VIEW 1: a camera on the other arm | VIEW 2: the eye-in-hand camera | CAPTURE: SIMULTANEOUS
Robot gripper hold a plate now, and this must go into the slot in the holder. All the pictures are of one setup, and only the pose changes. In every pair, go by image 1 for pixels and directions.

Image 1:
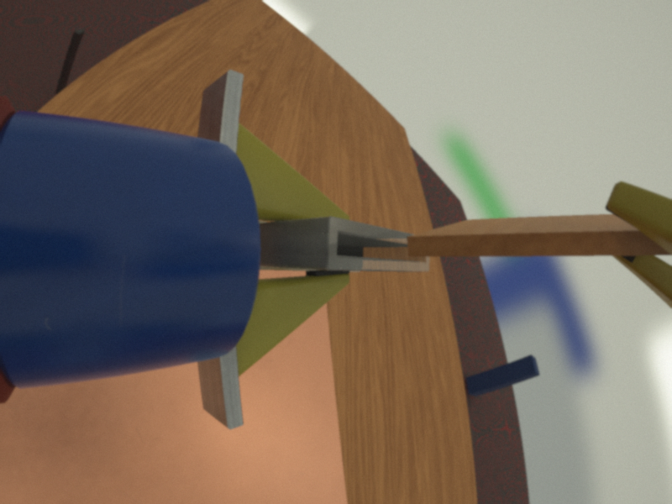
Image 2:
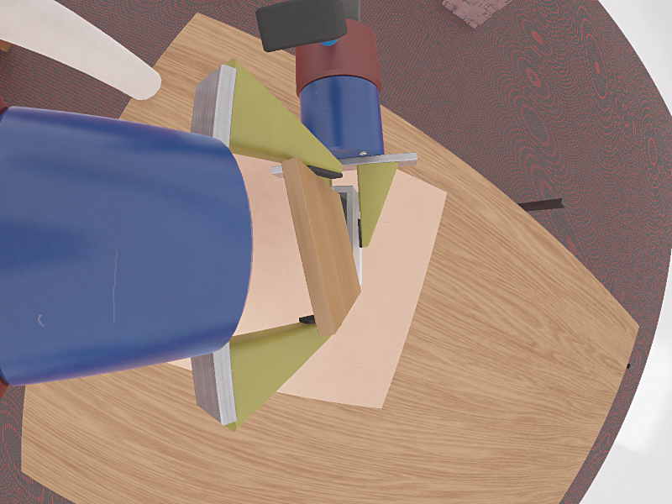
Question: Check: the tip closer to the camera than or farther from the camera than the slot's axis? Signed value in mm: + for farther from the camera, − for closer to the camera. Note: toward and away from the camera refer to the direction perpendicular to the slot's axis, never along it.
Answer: 4.6
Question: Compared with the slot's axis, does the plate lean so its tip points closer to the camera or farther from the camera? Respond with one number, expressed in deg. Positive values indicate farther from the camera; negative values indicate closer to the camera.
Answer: -0.8

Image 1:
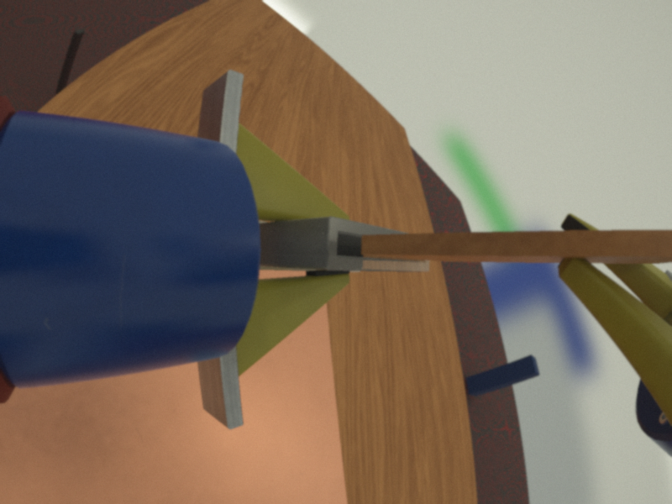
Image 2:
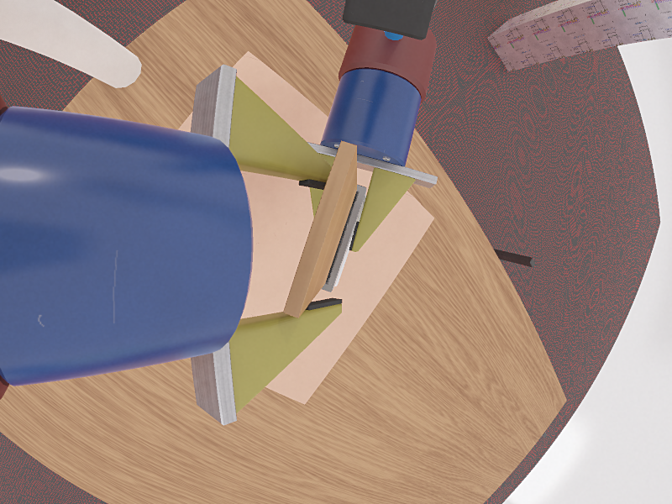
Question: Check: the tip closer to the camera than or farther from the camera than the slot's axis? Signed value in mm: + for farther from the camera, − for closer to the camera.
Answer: 0.0
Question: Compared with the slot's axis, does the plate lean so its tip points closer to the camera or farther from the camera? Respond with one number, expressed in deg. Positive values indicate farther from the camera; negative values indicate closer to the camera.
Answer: -0.3

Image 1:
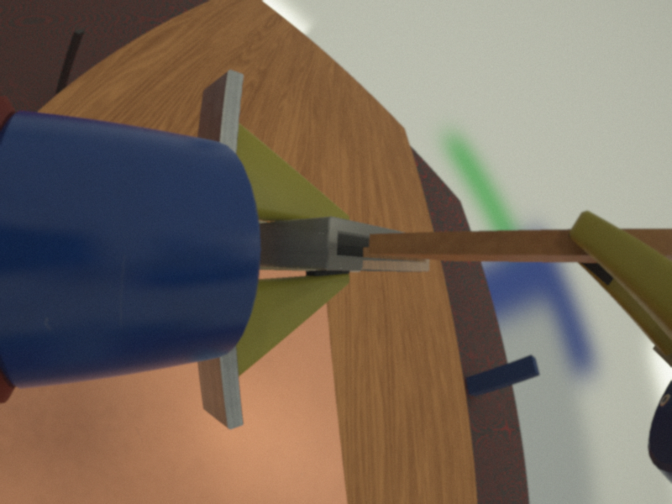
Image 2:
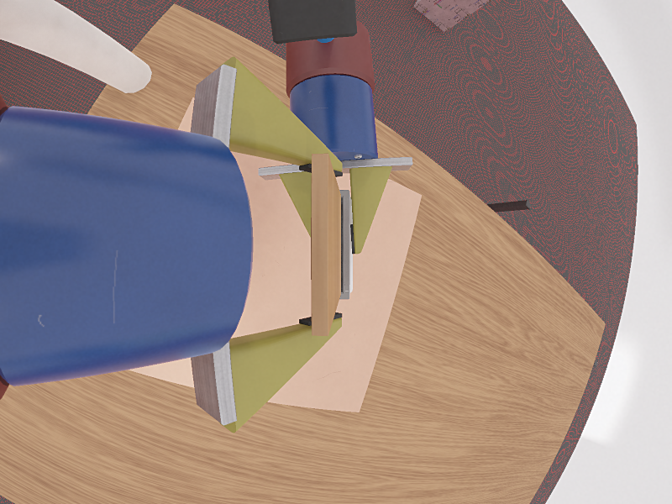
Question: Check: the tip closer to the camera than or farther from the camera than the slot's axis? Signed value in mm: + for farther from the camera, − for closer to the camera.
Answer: 0.0
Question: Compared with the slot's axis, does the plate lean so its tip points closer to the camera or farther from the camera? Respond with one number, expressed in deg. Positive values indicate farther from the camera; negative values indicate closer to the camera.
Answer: 0.0

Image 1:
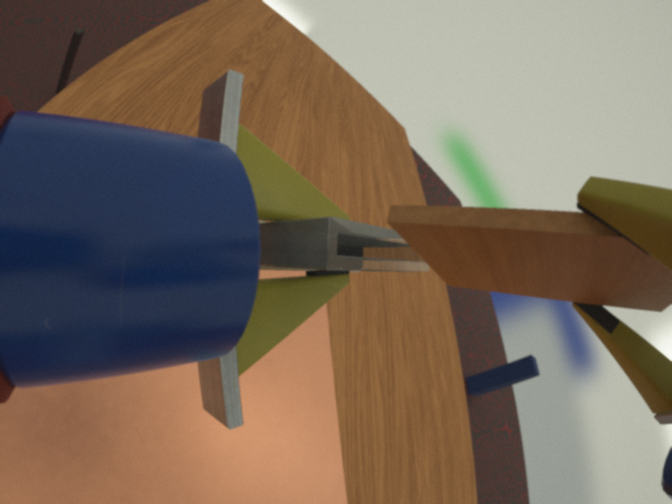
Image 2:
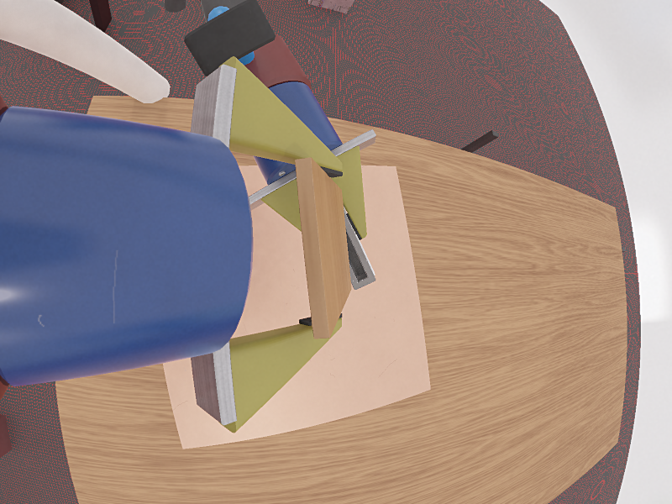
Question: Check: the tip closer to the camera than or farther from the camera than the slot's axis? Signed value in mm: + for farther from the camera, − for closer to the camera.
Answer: 2.5
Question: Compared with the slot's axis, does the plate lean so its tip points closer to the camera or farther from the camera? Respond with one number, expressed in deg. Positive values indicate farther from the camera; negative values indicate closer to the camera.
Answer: -0.6
